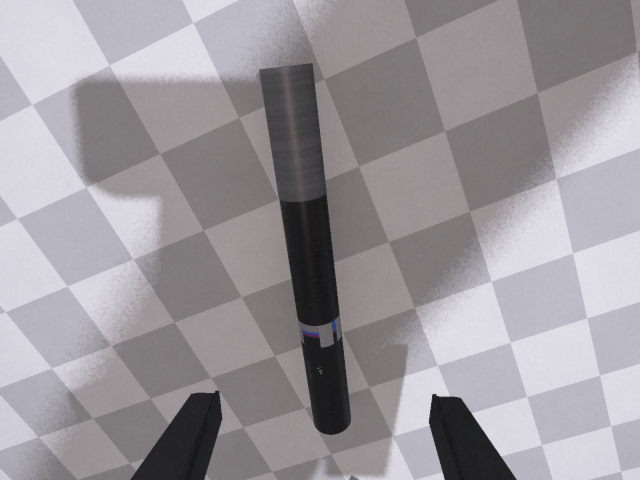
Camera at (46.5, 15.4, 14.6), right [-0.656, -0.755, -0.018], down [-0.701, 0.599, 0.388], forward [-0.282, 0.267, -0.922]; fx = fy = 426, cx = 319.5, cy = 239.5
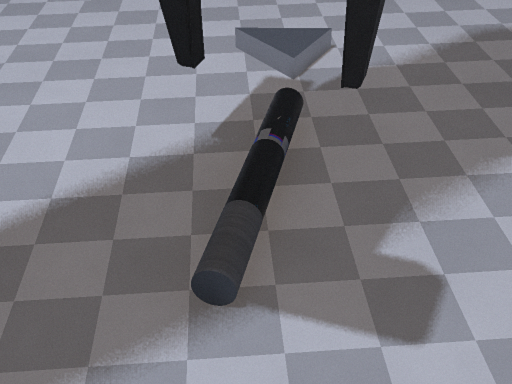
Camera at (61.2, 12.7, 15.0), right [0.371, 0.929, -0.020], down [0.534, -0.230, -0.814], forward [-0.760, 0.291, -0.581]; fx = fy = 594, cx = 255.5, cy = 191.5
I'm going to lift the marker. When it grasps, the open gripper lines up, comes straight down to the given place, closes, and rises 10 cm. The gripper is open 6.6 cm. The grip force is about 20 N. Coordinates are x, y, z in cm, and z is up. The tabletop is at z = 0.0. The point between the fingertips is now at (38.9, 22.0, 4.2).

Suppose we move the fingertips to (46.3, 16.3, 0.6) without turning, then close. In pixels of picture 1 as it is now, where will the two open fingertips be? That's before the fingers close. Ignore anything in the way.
(203, 86) and (416, 87)

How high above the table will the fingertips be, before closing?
0.6 cm

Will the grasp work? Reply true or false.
true

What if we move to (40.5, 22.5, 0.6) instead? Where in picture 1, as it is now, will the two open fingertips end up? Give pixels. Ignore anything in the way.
(205, 318) and (376, 320)

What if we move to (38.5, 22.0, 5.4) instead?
(222, 444) and (448, 447)
